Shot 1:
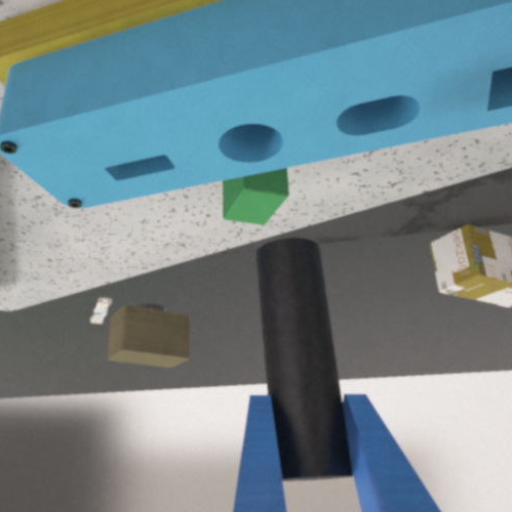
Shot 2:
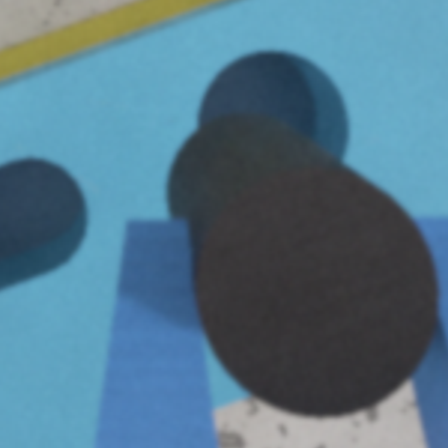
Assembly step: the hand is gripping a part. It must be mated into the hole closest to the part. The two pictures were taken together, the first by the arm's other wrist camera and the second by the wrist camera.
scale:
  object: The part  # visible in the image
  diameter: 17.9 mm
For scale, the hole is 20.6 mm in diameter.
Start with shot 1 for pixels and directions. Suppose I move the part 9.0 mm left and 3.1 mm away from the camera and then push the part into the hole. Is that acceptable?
No. Tilt the part's tail end 2 degrees left, pivoting on its tip. Then make that move, and guide it straight in.
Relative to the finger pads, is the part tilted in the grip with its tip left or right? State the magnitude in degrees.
2 degrees left
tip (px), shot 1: x=287, y=252
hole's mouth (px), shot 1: x=250, y=144
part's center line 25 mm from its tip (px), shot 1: x=297, y=339
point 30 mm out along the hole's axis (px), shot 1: x=254, y=227
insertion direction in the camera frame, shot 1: [-0.01, -0.89, 0.45]
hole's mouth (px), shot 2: x=273, y=127
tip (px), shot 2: x=247, y=195
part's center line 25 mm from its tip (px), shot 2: x=271, y=227
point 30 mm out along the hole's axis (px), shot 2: x=310, y=148
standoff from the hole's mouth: 39.8 mm
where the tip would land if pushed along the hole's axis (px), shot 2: x=209, y=158
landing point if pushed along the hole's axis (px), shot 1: x=279, y=136
